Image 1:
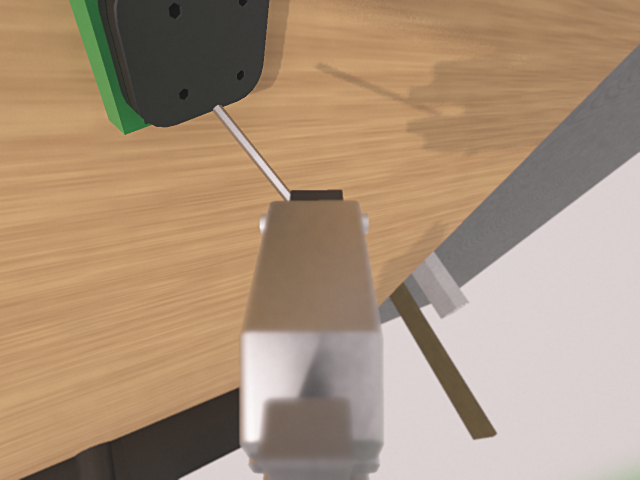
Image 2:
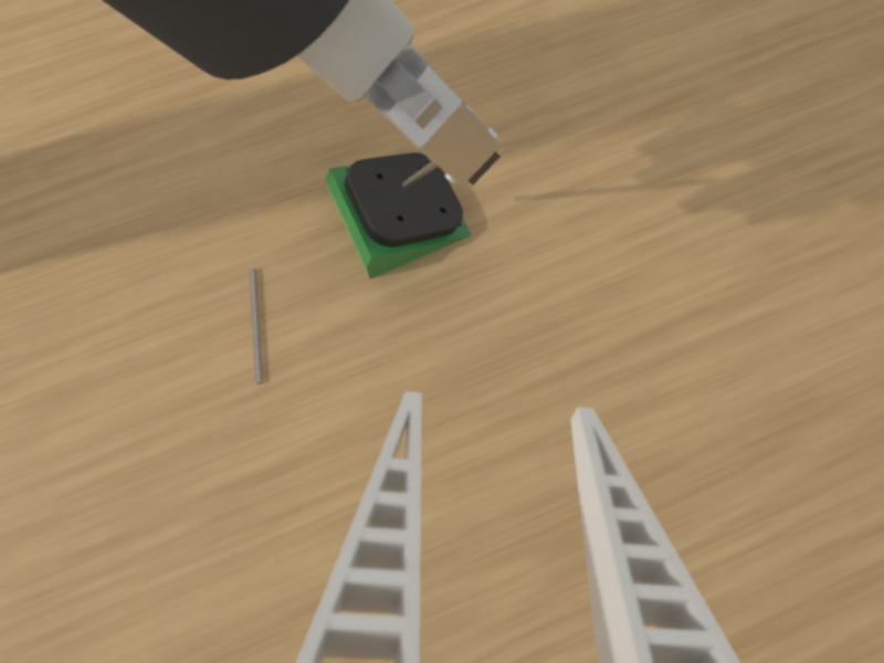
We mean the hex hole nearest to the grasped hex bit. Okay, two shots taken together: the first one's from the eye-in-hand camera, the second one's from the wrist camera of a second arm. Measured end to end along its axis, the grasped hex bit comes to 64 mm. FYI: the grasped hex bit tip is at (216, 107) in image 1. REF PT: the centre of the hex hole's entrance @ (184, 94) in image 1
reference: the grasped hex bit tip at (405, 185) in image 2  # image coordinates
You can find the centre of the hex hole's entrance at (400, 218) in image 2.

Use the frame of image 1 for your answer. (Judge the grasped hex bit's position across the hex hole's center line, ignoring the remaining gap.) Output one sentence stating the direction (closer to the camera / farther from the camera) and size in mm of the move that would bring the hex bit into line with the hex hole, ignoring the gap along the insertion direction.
Move it 6 mm farther from the camera.

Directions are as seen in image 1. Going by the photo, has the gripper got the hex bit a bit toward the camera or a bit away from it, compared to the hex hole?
A bit toward the camera, 6 mm.

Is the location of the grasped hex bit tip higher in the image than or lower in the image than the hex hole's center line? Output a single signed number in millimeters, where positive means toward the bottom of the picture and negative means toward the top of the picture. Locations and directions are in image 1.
-3

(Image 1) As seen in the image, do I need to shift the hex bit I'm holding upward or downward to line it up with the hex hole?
downward

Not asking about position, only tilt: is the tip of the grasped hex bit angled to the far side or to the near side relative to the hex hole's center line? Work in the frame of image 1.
Near side

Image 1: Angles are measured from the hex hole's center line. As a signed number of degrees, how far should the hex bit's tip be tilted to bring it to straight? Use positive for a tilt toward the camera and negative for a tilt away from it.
-16°

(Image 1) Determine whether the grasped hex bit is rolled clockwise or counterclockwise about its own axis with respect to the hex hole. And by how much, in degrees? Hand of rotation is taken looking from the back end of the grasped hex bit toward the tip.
Can't tell exactly from this view: probably between 4 degrees clockwise and 26 degrees counterclockwise. I'd look again from closer, or from another side.

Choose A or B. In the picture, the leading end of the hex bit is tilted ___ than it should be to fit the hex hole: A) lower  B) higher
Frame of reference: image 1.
B

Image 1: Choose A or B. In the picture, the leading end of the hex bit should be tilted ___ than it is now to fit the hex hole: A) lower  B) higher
A
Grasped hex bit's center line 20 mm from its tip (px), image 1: (255, 155)
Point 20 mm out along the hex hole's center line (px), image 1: (221, 125)
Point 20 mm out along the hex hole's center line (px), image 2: (413, 194)
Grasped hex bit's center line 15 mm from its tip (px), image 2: (419, 174)
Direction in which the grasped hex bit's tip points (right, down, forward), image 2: [-0.49, 0.12, 0.86]
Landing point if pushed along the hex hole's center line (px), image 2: (393, 207)
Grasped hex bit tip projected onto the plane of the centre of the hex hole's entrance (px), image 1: (179, 77)

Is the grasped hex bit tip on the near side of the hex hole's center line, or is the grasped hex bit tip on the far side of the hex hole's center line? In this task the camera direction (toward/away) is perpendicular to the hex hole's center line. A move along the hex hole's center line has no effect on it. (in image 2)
Far side
